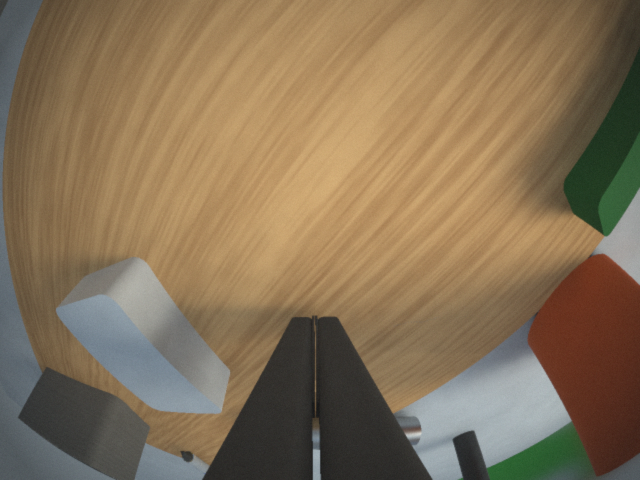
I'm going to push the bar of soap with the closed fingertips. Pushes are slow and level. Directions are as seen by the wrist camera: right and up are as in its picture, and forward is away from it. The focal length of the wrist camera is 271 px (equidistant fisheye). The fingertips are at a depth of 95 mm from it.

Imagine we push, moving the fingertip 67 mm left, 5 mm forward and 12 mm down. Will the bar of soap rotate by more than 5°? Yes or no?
No
